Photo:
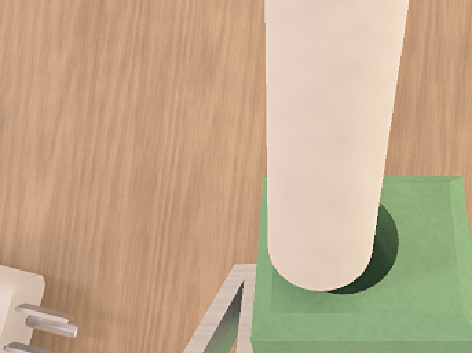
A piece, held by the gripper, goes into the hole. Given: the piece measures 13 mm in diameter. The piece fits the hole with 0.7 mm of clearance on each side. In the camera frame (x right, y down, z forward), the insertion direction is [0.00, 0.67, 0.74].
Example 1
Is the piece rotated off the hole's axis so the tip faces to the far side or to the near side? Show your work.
If it were straight, the piece would be seen about 26° from end-on
It's seen about 33° from end-on
Its tail end leans 33 - 26 = 7° to the far side, so its tip points to the near side
Final answer: near side

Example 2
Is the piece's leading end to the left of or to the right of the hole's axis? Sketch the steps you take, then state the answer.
Tip at [319, 247], hole at [343, 239]
Gap along the axis ≈ 1.6 mm
Pushed straight in, it lands at [320, 253]
Its miss has a component of 23.1 px left
Scale that way ≈ 7.88 px/mm
Offset = 23.1 / 7.88 = 2.9 mm
Final answer: left

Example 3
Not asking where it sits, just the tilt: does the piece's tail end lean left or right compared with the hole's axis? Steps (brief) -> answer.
Tip at [319, 247]
30 mm back along its center line: [331, 77]
If it were straight, that would be at [313, 106]
The difference has a component of 18.5 px right
At about 10.27 px/mm, that's 18.5 / 10.27 = 1.8 mm
Its tail end leans asin(1.8 / 30) = 3° that way, so its tip points left
Final answer: right

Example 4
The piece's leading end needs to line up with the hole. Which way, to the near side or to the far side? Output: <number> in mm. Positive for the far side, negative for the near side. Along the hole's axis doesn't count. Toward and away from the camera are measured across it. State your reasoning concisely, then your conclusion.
Tip at [319, 247], hole at [343, 239]
Gap along the axis ≈ 1.6 mm
Pushed straight in, it lands at [320, 253]
Its miss has a component of 12.8 px to the near side
Scale that way ≈ 7.4 px/mm
Offset = 12.8 / 7.4 = 1.7 mm
Final answer: +1.7
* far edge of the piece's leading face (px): [319, 208]
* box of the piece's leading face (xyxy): [273, 208, 366, 290]
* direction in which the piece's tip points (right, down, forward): [-0.06, 0.76, 0.65]
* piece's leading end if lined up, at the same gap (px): [343, 233]
